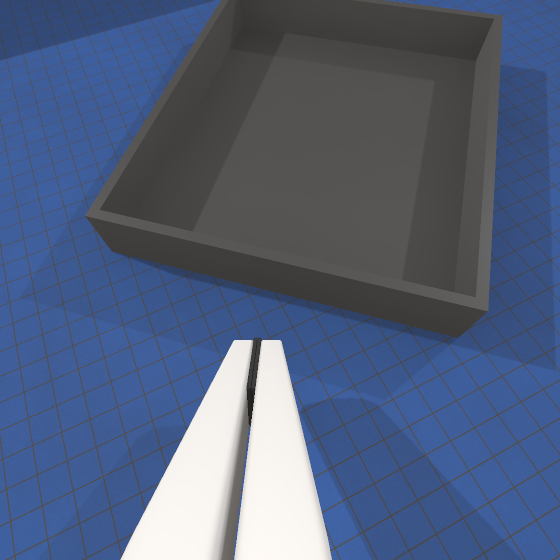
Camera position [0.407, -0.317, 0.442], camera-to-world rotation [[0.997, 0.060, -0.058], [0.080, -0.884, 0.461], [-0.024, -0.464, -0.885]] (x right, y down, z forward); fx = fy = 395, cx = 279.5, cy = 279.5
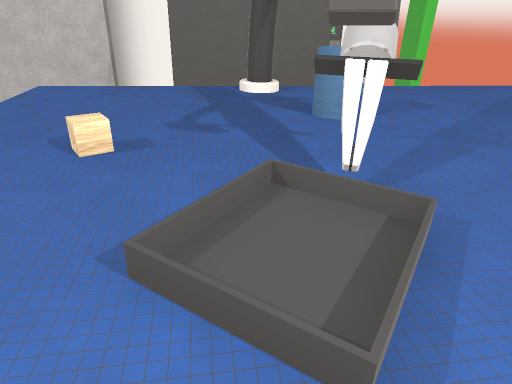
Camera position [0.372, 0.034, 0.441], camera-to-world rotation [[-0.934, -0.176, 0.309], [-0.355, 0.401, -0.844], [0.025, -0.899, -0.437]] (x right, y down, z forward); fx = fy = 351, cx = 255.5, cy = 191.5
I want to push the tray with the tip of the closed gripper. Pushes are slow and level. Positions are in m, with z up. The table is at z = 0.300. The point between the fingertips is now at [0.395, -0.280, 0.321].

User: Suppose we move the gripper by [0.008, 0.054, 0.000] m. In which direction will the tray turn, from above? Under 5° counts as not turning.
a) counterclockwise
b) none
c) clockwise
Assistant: b

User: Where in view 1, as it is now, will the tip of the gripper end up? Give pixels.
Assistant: [294, 218]

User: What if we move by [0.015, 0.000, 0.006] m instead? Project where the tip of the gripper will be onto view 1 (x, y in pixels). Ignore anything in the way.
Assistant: [305, 352]
